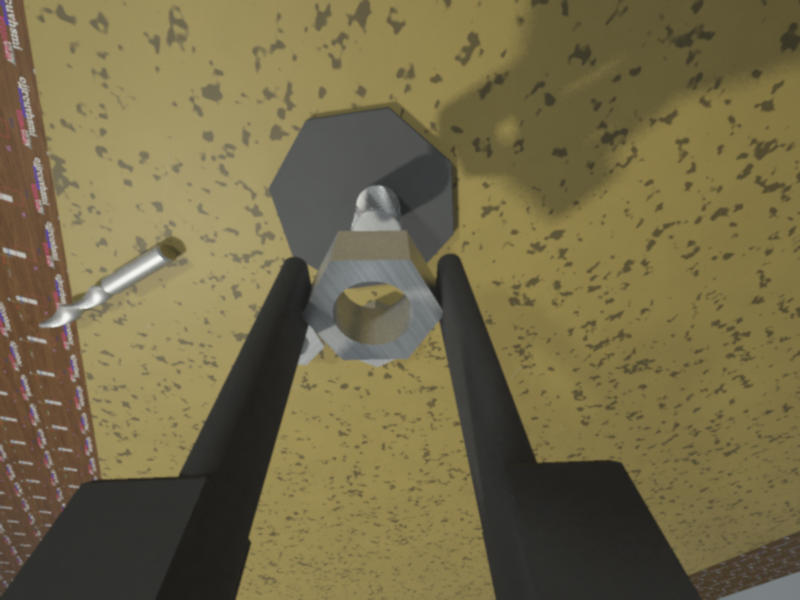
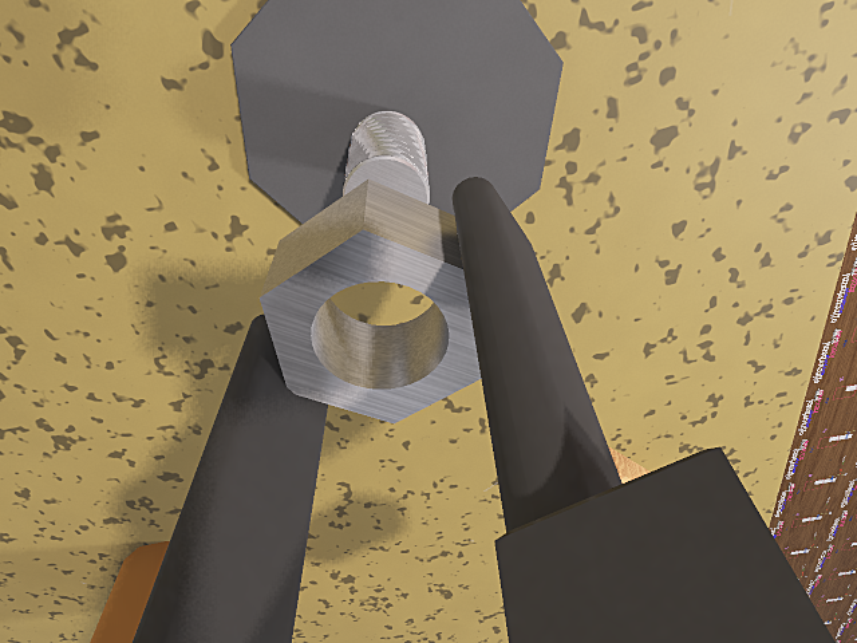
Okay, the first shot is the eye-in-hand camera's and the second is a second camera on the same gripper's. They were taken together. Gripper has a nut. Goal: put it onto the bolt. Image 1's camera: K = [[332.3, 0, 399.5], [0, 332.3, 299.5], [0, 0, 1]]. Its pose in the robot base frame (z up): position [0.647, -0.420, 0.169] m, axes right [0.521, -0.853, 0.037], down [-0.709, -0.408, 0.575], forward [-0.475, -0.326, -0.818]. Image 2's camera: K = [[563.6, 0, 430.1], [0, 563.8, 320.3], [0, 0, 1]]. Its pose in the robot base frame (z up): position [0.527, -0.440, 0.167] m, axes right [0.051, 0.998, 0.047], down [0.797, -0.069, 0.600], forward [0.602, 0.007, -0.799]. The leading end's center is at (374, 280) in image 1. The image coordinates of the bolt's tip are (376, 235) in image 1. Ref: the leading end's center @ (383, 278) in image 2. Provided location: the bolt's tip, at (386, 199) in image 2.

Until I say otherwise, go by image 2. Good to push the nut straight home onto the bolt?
Yes. It's lined up and straight, so slide it straight on.
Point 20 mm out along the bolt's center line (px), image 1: (376, 255)
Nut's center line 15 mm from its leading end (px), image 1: (373, 305)
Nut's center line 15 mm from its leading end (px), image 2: (381, 321)
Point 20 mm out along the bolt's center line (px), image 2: (384, 235)
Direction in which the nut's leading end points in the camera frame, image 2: [-0.05, -0.60, 0.80]
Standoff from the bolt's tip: 39.1 mm
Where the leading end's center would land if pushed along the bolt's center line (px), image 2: (386, 198)
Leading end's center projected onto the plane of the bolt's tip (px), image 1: (376, 235)
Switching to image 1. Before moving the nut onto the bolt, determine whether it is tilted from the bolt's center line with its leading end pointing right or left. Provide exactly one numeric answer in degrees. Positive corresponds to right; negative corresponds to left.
0.0
